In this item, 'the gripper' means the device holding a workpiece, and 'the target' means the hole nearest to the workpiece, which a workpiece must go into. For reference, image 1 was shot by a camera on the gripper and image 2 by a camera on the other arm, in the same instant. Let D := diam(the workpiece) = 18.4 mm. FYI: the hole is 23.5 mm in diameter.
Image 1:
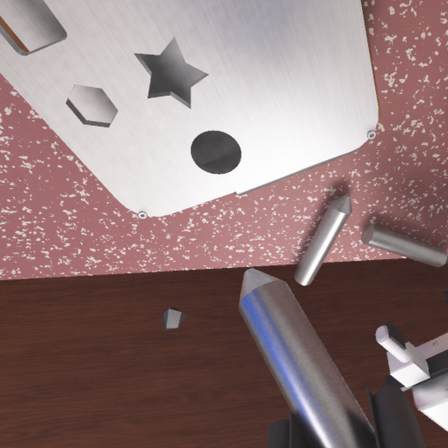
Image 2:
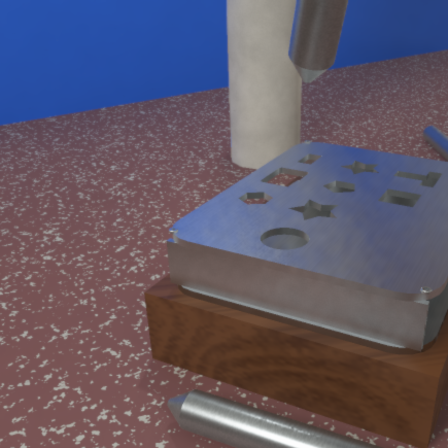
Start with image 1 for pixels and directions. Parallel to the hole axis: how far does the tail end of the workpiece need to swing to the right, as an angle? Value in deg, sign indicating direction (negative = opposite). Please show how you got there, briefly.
Leading end at (249, 271)
50 mm back along its center line: (321, 400)
If it were straight, that would be at (257, 412)
The difference has a component of 68.3 px to the right
At about 3.5 px/mm, that's 68.3 / 3.5 = 19.5 mm
Its tail end leans asin(19.5 / 50) = 23° that way, so its leading end points to the left
Final answer: -23

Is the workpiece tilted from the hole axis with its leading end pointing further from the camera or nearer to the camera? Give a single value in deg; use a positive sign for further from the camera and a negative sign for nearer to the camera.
-10

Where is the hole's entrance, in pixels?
(216, 153)

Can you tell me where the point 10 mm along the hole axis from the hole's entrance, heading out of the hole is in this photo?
(216, 165)

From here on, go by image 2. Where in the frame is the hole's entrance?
(284, 238)

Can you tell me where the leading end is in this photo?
(307, 80)

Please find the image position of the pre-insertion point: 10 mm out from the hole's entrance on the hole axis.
(284, 219)

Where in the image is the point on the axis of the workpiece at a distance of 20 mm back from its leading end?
(315, 35)

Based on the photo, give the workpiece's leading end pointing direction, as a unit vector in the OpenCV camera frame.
[-0.16, 0.62, 0.77]

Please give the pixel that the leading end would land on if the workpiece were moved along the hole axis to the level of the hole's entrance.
(303, 246)

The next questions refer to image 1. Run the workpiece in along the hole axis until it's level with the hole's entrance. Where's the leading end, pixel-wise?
(242, 152)
